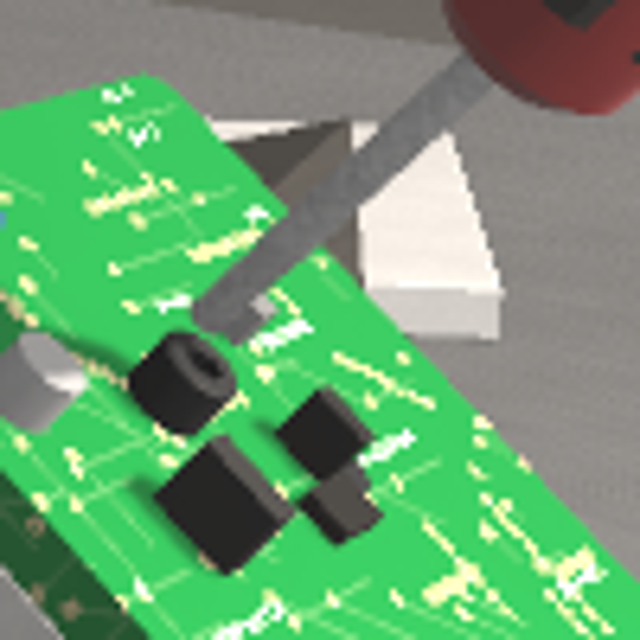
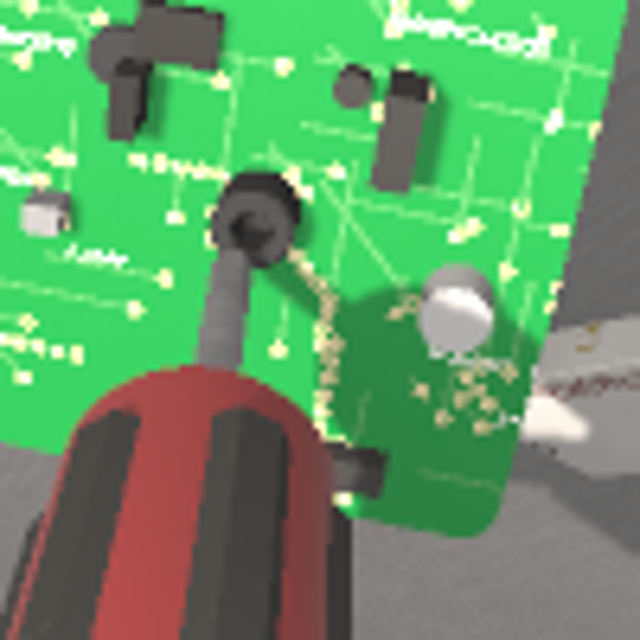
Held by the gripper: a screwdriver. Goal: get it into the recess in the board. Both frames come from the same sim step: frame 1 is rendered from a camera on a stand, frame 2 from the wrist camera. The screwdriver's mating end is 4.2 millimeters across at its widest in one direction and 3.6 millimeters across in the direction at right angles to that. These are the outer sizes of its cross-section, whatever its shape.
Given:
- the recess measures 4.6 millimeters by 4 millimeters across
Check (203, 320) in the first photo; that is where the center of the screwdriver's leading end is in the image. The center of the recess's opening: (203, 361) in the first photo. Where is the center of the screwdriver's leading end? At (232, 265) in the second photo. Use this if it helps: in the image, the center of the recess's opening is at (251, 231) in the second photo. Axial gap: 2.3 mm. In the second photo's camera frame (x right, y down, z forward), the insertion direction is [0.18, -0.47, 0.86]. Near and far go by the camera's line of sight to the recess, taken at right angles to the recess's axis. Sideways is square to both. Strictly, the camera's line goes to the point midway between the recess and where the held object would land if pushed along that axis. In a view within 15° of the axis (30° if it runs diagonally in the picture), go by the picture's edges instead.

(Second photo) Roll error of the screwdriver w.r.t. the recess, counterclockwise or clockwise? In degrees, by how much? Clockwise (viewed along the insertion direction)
Unclear from this view: probably between 27° clockwise and 9° counterclockwise. A closer look or another angle would help.
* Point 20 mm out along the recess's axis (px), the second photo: (216, 327)
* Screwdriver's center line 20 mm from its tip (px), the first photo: (346, 189)
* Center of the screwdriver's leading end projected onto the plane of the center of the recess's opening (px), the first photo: (188, 336)
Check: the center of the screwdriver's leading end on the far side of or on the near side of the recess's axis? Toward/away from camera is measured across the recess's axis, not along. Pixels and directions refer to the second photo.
Far side
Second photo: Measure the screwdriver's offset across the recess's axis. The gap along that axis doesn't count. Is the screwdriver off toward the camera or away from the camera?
away from the camera
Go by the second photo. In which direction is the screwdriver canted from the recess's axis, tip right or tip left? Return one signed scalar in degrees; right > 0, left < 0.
-5
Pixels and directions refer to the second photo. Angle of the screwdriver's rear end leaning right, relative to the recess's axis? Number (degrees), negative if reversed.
+5
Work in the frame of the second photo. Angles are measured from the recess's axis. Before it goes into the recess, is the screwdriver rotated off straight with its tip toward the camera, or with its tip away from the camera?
It's rotated with its tip away from the camera.
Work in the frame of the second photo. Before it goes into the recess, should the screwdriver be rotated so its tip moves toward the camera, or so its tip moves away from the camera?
It should be rotated so its tip moves toward the camera.
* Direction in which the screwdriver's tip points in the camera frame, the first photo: [-0.51, 0.56, 0.65]
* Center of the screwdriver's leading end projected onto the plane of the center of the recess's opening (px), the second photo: (236, 255)
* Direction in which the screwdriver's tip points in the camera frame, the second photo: [0.08, -0.42, 0.90]
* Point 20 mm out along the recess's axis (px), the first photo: (344, 215)
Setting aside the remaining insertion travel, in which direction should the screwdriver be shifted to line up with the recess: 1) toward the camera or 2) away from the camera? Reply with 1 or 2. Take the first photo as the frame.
1
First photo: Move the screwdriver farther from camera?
No
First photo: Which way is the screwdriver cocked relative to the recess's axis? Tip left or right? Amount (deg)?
3° left
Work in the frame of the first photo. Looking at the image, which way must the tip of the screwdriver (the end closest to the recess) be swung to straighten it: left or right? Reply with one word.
right
